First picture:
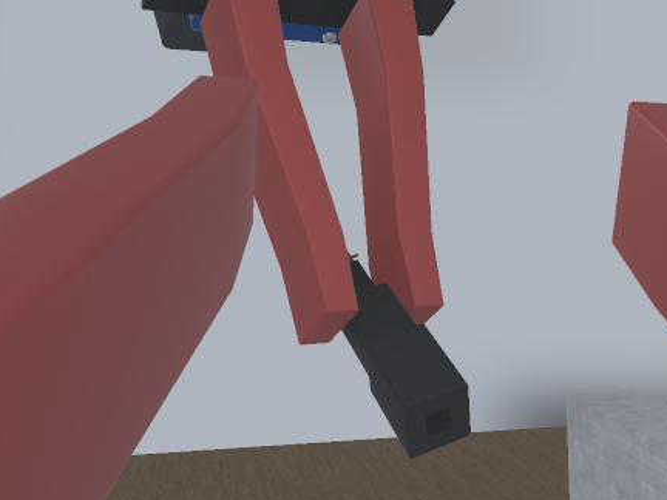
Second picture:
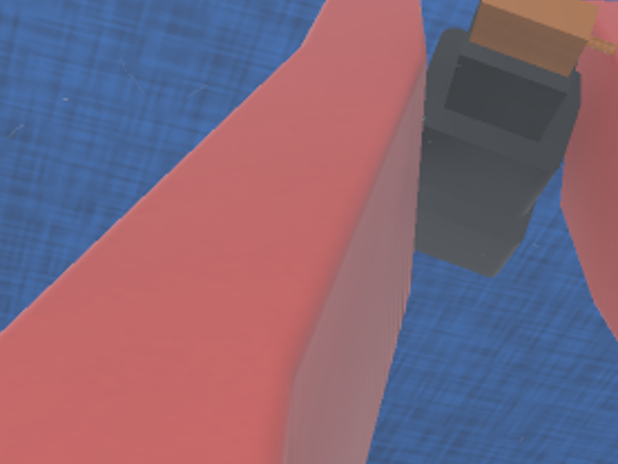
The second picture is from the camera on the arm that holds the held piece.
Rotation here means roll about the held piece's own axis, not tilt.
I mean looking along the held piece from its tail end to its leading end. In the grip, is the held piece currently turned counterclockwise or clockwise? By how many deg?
Clockwise, 17.7°

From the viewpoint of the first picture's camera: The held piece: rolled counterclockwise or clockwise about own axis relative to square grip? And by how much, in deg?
Counterclockwise, 17.7°
